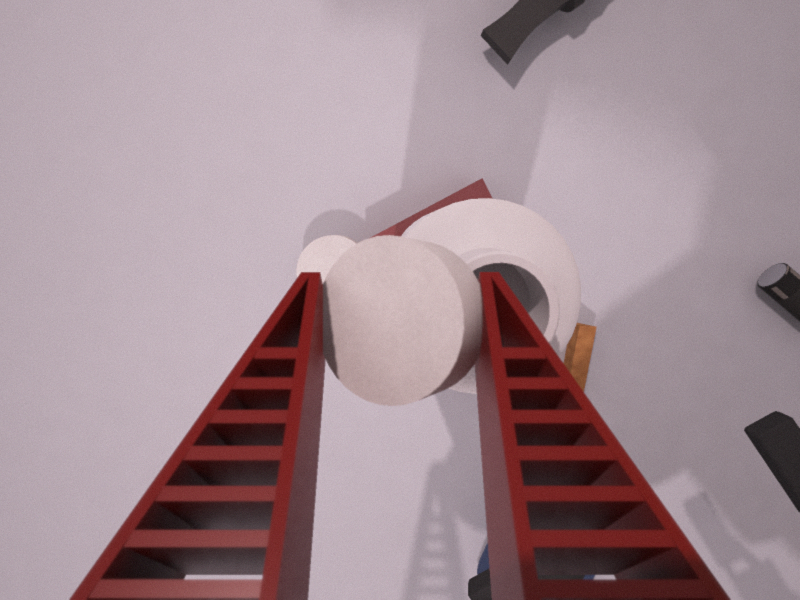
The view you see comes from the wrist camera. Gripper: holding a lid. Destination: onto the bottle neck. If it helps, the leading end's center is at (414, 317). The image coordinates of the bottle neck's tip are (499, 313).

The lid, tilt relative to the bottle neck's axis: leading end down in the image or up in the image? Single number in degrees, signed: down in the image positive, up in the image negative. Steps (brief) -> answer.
Leading end at (414, 317)
10 mm back along its center line: (390, 320)
If it were straight, that would be at (415, 326)
The difference has a component of 5.5 px up in the image
At about 5.14 px/mm, that's 5.5 / 5.14 = 1.1 mm
Its rear end leans asin(1.1 / 10) = 6° that way, so its leading end points down in the image
=> 6
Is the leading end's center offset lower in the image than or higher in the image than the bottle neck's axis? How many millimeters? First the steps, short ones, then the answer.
Leading end at (414, 317), bottle neck at (499, 313)
Gap along the axis ≈ 8.0 mm
Pushed straight on, it lands at (413, 311)
Its miss has a component of 1.3 px up in the image
Scale that way ≈ 4.41 px/mm
Offset = 1.3 / 4.41 = 0.3 mm
=> higher, 0.3 mm
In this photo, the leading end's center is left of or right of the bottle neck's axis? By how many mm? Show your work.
Leading end at (414, 317), bottle neck at (499, 313)
Gap along the axis ≈ 8.0 mm
Pushed straight on, it lands at (413, 311)
Its miss has a component of 85.8 px left
Scale that way ≈ 4.46 px/mm
Offset = 85.8 / 4.46 = 19.2 mm
=> left, 19.2 mm
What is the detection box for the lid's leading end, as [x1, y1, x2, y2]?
[350, 241, 487, 394]
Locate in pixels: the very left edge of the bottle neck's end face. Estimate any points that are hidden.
(440, 313)
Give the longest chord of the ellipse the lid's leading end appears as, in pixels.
154 px
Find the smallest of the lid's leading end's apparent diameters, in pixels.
136 px
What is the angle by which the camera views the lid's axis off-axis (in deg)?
28°
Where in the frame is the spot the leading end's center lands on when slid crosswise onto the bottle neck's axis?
(506, 319)
